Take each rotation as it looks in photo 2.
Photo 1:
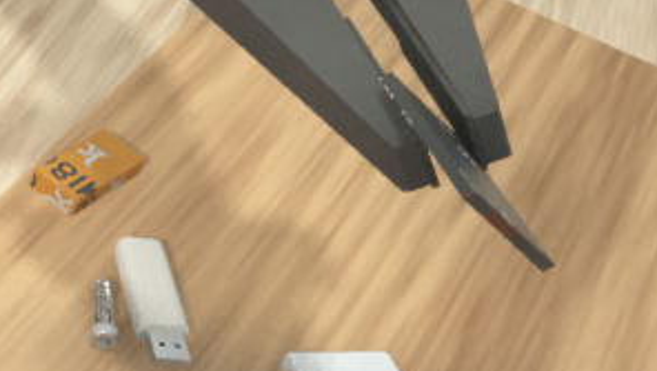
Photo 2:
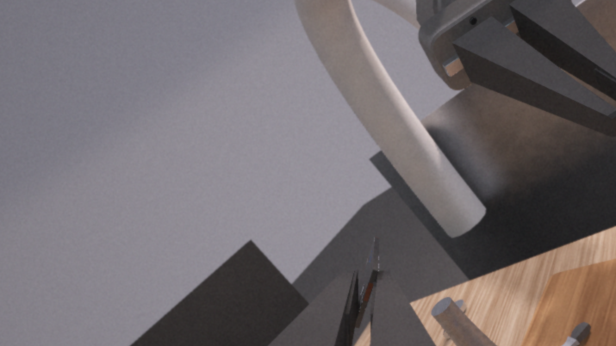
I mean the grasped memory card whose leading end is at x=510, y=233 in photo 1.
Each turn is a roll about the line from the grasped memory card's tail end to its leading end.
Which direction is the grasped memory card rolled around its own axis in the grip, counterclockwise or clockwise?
clockwise
